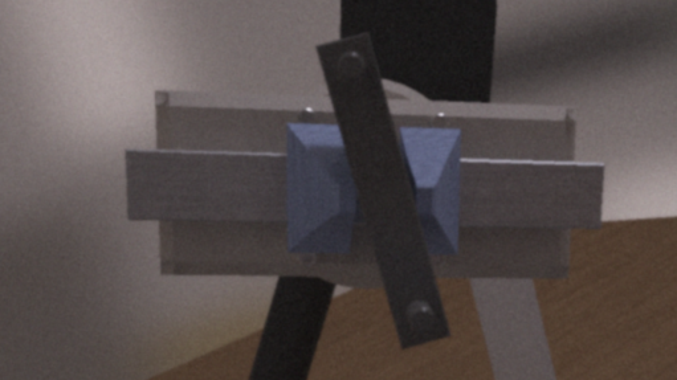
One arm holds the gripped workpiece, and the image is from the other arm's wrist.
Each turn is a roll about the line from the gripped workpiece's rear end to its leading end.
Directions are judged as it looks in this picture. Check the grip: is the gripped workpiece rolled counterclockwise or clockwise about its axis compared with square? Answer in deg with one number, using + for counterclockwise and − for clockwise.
+16
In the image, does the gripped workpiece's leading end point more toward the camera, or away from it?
toward
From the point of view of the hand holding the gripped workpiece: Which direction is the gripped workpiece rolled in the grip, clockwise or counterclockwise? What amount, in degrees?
clockwise, 16 degrees
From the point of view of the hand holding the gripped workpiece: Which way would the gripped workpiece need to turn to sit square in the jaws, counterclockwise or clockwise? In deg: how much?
counterclockwise, 16 degrees
